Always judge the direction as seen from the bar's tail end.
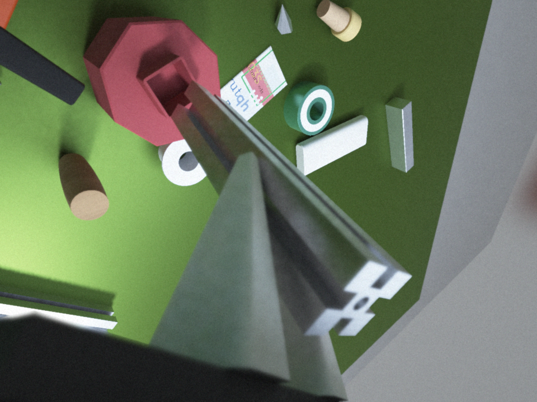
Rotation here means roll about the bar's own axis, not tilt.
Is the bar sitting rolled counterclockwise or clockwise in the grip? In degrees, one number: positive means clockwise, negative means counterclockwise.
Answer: -21
